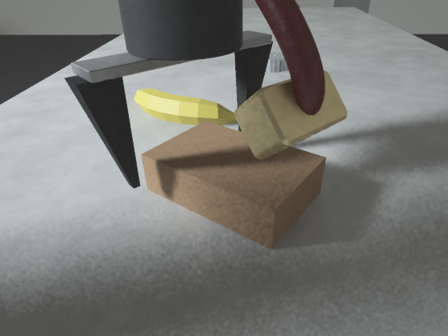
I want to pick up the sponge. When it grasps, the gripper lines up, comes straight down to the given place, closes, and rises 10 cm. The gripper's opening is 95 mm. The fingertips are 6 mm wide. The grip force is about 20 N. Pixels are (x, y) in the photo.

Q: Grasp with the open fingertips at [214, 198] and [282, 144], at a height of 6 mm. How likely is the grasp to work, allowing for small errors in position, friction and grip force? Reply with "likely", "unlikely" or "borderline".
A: unlikely
